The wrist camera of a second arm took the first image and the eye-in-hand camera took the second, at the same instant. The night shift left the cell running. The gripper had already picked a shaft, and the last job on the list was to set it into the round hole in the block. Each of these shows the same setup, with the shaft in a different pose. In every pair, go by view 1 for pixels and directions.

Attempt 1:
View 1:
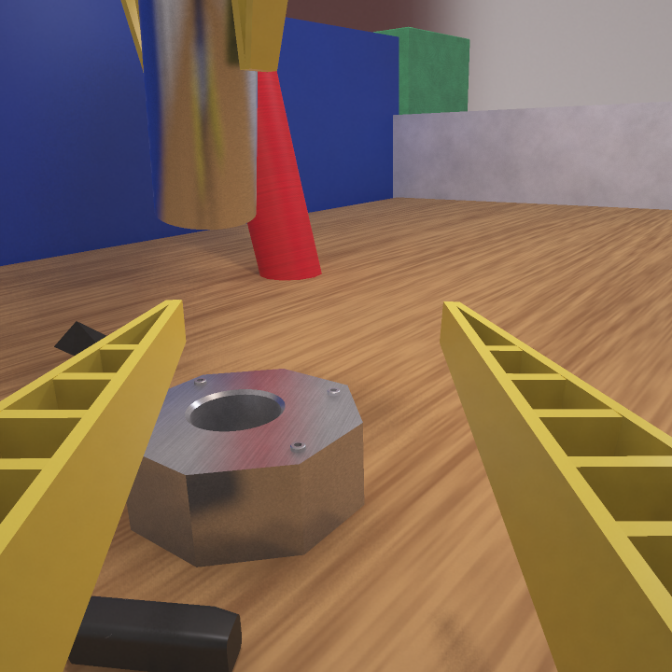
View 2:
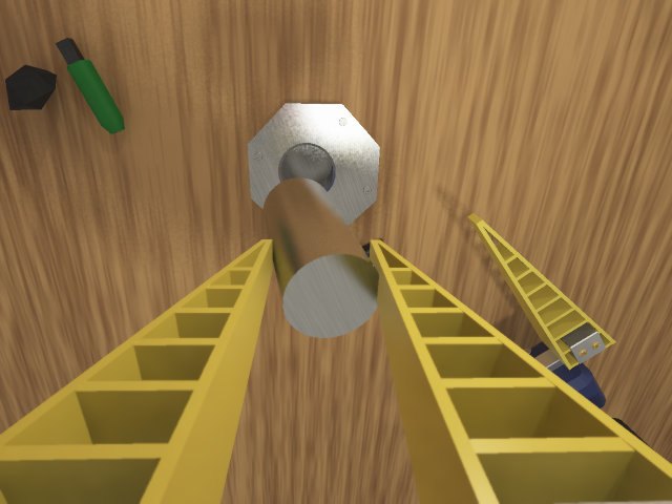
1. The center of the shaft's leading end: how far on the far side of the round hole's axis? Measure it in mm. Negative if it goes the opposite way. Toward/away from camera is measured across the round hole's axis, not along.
-1.2

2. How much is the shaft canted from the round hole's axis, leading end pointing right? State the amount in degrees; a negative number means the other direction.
-3

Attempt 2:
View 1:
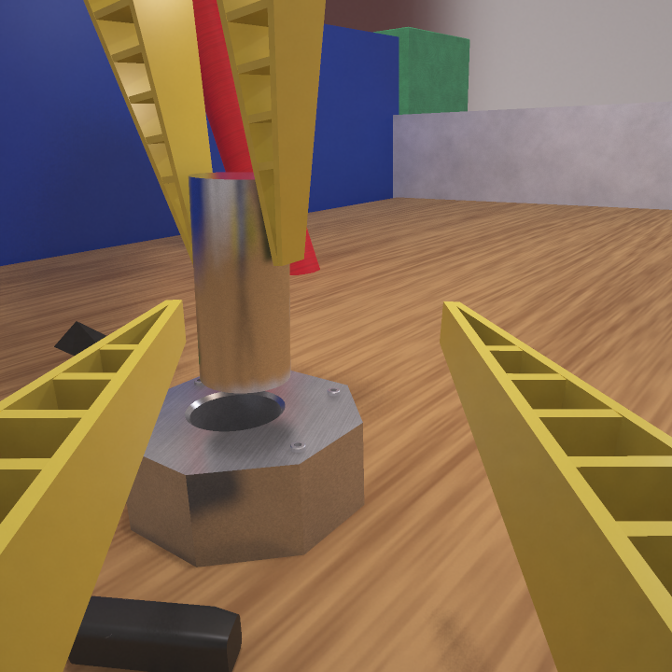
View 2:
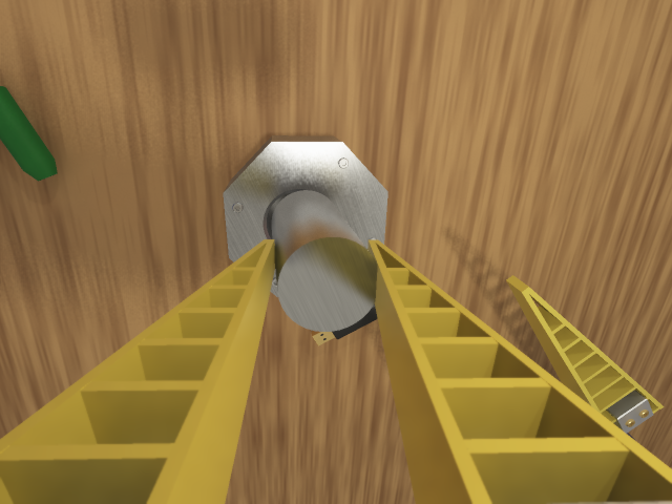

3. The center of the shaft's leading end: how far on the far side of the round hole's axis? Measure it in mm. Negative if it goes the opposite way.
0.8

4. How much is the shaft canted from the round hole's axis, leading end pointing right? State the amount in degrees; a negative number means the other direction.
-2

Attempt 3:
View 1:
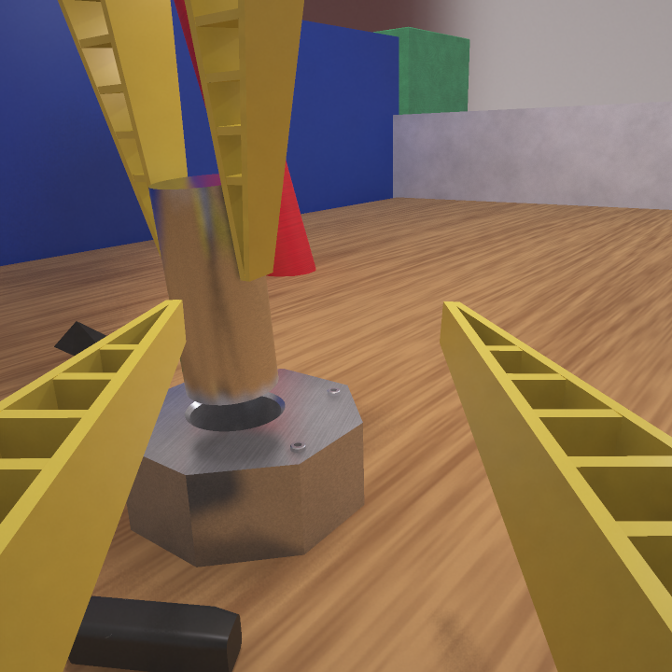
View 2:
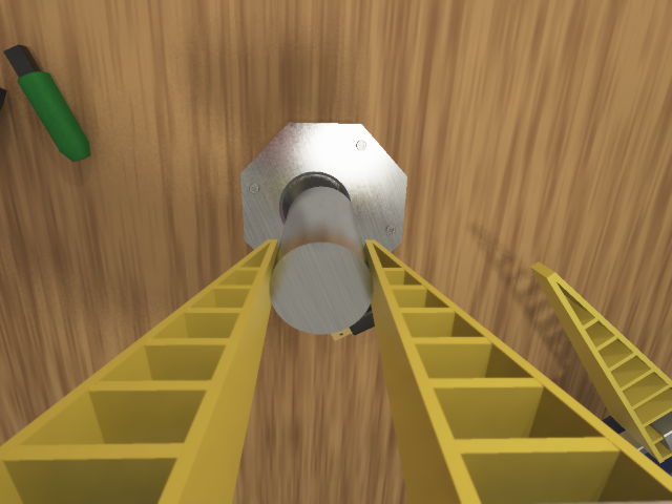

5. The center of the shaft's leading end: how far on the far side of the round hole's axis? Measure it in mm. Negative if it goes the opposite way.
-4.2

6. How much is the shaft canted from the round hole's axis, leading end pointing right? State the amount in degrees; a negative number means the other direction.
3

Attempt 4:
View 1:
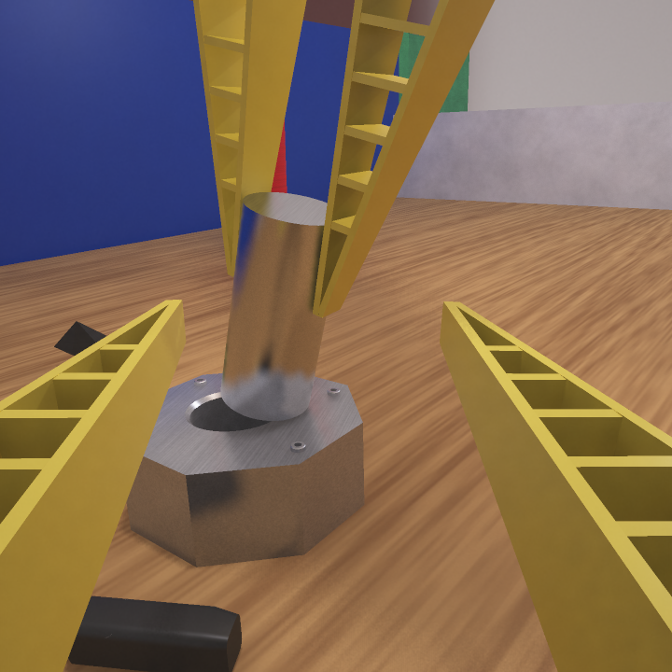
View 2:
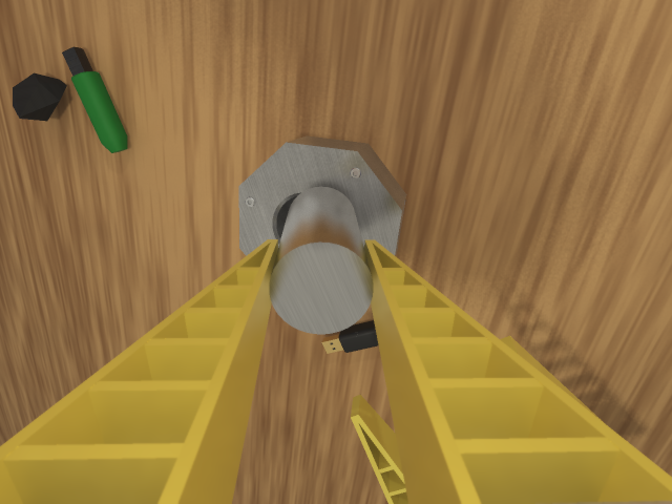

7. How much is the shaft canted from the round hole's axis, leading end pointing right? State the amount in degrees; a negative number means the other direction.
-10

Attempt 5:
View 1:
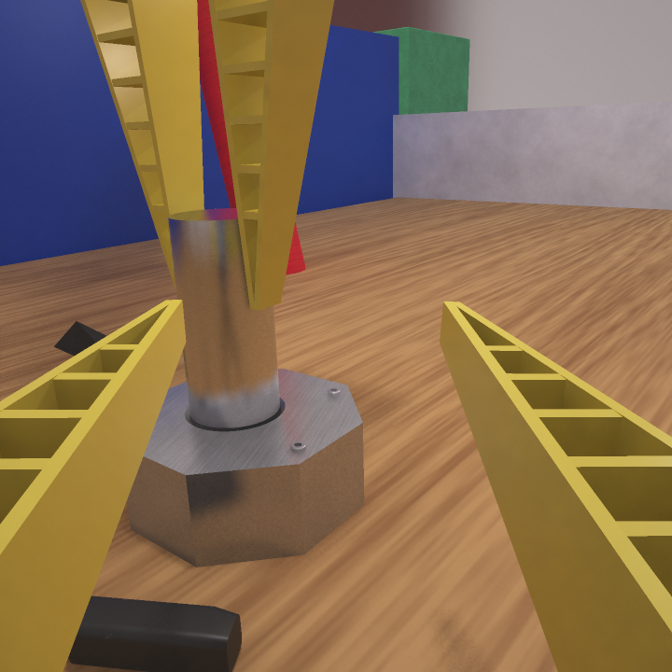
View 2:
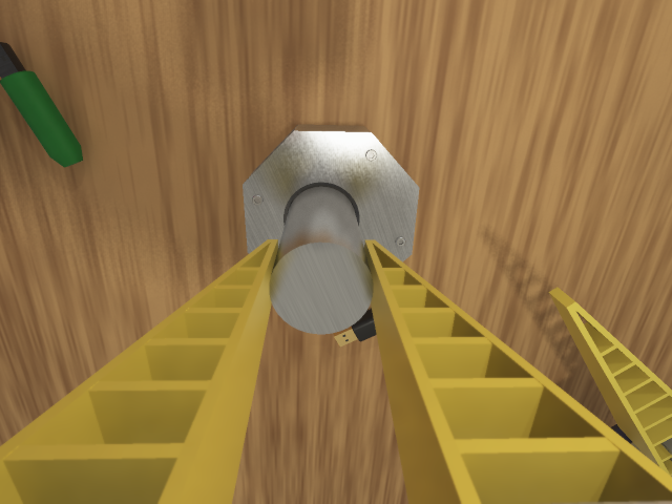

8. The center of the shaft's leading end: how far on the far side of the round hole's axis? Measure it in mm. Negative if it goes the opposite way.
0.0

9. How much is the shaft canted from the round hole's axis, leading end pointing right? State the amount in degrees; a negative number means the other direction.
0
